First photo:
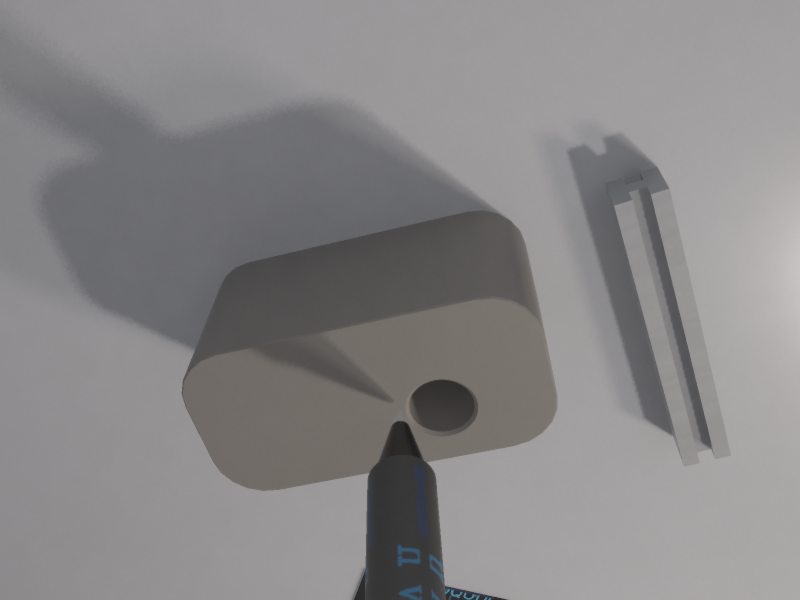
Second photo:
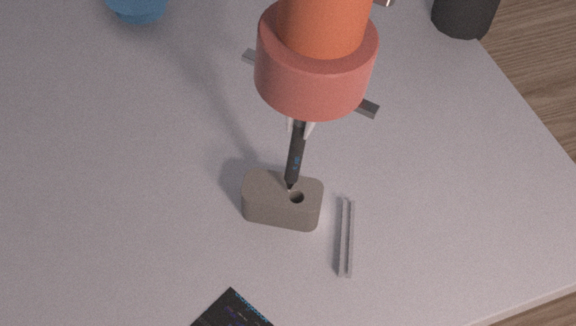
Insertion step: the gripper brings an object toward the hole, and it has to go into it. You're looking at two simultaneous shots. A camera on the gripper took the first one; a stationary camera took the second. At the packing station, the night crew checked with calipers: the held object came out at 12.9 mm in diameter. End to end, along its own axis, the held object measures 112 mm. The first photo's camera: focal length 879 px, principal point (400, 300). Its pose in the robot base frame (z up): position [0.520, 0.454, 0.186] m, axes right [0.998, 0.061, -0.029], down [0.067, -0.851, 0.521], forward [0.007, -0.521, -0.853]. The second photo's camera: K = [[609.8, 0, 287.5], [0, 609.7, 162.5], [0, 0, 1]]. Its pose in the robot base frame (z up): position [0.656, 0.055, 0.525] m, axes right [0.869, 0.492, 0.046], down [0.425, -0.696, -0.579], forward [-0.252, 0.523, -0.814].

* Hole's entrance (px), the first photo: (441, 408)
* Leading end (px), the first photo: (399, 412)
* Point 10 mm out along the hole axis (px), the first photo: (442, 439)
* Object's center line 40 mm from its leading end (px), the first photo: (403, 553)
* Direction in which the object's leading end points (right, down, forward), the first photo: [-0.02, -0.49, 0.87]
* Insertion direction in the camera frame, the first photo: [0.03, -0.52, 0.85]
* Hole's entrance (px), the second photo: (296, 196)
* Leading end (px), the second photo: (288, 191)
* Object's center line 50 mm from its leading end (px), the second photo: (294, 159)
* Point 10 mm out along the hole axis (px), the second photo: (297, 190)
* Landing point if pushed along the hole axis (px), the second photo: (288, 192)
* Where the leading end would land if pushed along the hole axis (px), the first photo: (400, 405)

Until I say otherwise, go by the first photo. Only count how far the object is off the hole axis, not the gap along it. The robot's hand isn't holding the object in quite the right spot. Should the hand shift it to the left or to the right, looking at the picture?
It should shift it to the right.

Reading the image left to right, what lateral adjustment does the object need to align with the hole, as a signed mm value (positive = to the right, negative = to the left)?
+9 mm

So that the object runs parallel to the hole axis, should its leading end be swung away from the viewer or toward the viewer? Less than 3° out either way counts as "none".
none

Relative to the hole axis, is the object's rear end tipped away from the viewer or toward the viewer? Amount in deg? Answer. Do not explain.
Toward, 2°

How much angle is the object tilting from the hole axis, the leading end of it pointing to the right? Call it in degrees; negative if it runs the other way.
-3

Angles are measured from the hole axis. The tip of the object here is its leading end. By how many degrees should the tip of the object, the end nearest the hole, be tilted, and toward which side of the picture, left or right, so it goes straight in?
3° to the right

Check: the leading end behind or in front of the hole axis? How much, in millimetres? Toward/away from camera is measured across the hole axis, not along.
0 mm

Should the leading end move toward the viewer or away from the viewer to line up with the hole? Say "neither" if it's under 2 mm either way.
neither
